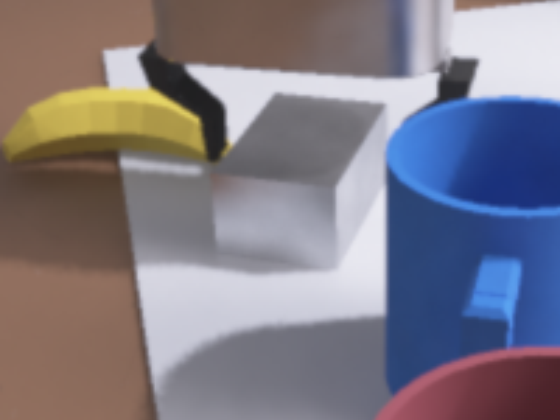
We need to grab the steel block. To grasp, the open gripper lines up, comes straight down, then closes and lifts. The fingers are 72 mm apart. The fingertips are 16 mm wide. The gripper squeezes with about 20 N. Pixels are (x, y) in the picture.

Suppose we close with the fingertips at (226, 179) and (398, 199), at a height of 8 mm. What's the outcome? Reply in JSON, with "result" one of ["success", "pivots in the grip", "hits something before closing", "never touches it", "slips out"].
{"result": "success"}
